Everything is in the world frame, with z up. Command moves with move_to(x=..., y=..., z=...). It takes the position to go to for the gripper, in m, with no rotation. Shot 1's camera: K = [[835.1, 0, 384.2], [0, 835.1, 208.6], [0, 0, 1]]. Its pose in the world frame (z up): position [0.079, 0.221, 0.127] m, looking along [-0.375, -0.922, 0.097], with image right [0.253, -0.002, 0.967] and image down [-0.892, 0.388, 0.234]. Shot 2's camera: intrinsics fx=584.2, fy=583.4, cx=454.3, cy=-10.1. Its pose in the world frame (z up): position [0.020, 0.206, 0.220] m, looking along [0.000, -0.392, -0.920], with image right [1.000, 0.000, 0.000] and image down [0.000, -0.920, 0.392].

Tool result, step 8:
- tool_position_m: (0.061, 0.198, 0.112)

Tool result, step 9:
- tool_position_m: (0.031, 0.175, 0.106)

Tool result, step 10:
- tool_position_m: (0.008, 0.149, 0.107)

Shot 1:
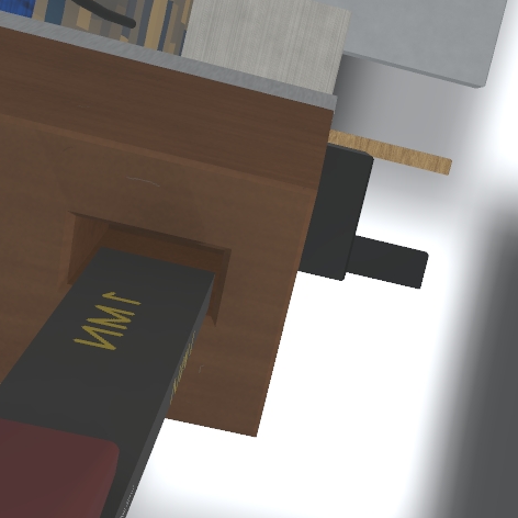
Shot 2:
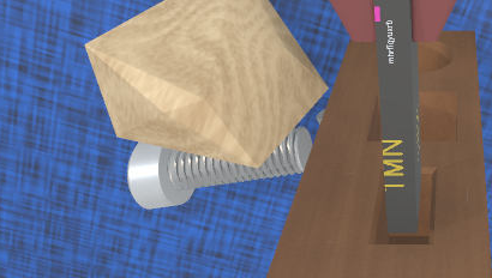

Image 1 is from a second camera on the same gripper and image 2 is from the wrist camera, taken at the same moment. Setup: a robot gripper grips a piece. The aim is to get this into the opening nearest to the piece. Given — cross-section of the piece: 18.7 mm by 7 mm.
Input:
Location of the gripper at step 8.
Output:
(0.061, 0.198, 0.112)

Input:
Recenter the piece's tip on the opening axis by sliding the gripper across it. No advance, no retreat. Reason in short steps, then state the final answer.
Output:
Now at (0.008, 0.149, 0.107)
Move by (0.000, 0.000, -0.003)
x: 0.008 + 0.000 = 0.008
y: 0.149 + 0.000 = 0.149
z: 0.107 - 0.003 = 0.104
=> move_to(x=0.008, y=0.149, z=0.104)
